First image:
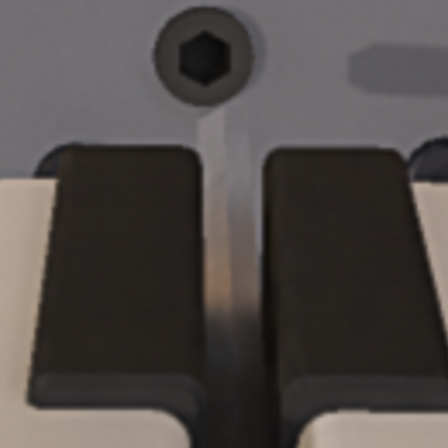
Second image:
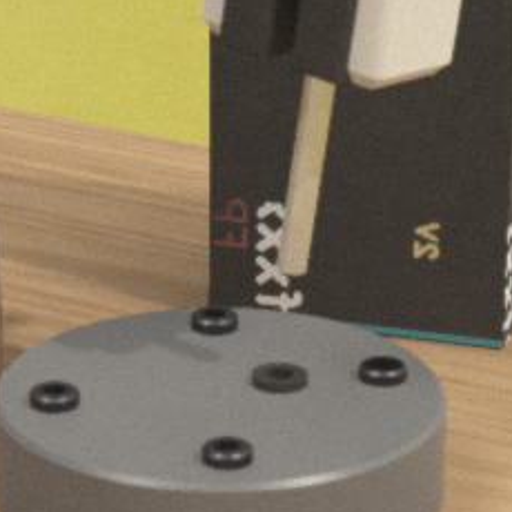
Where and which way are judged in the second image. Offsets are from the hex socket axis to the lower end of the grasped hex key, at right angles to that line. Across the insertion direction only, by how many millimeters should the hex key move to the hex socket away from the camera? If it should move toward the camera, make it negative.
-1.6 mm
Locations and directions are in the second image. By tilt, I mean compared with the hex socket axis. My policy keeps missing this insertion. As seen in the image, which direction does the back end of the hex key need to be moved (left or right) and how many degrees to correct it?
Left, 8 degrees
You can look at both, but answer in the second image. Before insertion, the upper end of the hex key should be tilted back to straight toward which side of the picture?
Left
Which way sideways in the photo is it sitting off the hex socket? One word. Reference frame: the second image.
right
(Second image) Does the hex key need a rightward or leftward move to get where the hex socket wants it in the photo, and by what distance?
Leftward, 1.2 mm
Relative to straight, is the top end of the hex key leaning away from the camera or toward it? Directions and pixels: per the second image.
It leans 2 degrees away from the camera.
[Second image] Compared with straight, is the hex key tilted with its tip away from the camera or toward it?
It's tilted with its tip toward the camera.
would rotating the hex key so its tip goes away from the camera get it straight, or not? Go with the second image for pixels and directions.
yes
